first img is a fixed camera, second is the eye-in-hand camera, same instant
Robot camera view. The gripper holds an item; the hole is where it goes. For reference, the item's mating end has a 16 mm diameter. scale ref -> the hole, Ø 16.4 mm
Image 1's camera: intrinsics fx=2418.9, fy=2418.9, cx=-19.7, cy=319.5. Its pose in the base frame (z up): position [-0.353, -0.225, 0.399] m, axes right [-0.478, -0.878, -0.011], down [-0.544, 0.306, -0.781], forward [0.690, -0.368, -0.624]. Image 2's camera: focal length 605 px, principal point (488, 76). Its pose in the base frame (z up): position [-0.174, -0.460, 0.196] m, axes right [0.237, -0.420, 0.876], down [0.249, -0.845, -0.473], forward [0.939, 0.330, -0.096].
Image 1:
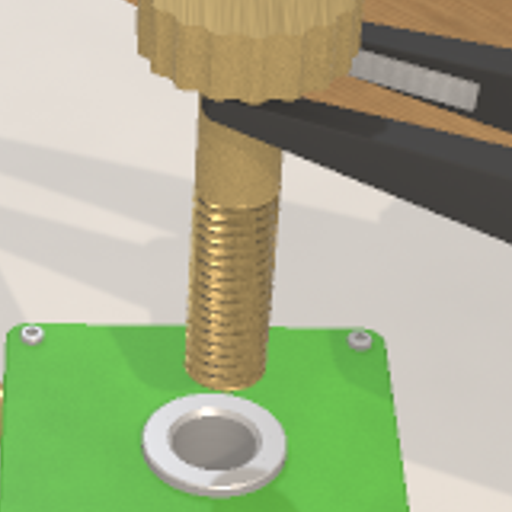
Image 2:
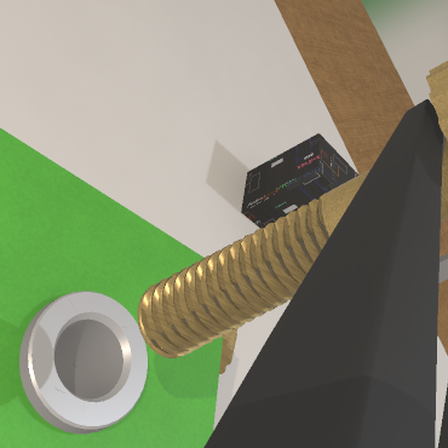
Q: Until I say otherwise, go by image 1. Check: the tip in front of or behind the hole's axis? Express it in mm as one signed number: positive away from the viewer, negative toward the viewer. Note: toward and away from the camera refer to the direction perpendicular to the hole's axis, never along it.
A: 0
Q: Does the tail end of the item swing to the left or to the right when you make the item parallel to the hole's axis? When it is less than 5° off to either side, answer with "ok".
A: ok
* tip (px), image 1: (225, 367)
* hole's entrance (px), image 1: (214, 438)
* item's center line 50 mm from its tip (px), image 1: (239, 151)
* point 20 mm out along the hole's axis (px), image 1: (219, 360)
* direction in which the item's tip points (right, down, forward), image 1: [0.01, 0.78, 0.62]
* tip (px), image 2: (166, 321)
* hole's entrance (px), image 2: (95, 355)
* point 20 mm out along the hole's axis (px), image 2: (173, 313)
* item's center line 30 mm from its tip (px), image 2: (289, 256)
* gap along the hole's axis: 19 mm
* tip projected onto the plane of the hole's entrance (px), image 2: (92, 360)
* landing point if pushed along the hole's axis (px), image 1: (220, 439)
